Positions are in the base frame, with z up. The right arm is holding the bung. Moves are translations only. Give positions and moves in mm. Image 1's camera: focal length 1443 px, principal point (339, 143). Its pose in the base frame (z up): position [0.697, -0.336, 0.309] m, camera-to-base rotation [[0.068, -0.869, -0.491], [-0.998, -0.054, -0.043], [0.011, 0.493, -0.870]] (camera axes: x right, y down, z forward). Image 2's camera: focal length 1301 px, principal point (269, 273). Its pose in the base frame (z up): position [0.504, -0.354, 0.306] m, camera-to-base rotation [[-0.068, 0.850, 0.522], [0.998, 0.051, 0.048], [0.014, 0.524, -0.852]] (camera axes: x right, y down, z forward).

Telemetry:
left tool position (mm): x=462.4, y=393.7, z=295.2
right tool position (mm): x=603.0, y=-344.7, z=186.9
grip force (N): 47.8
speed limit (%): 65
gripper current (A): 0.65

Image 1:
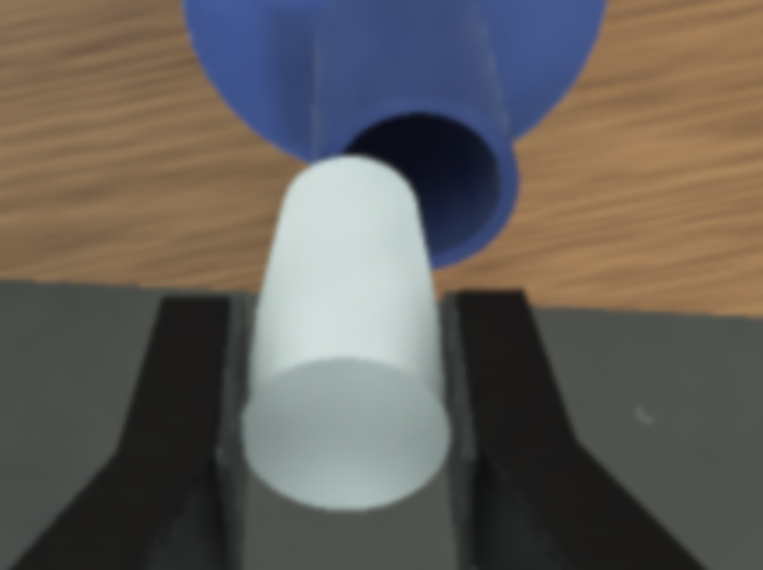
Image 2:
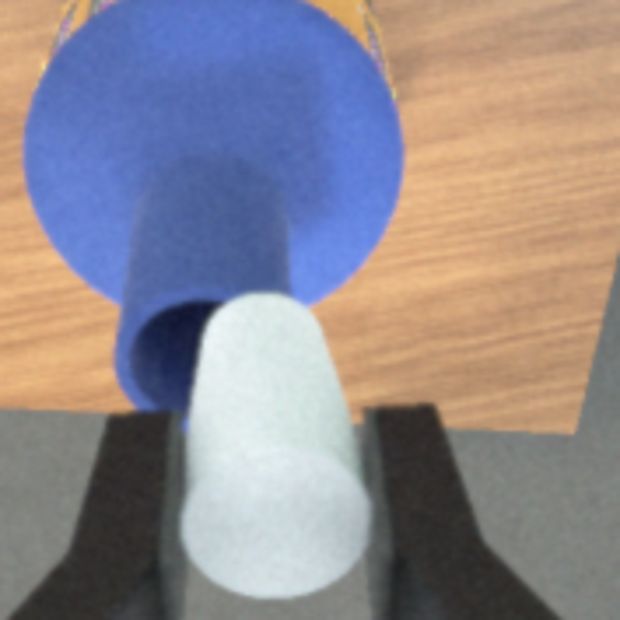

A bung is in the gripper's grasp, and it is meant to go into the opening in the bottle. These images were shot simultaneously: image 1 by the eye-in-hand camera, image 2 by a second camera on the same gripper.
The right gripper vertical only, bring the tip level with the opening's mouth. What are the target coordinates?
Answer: x=603.0, y=-344.7, z=186.2
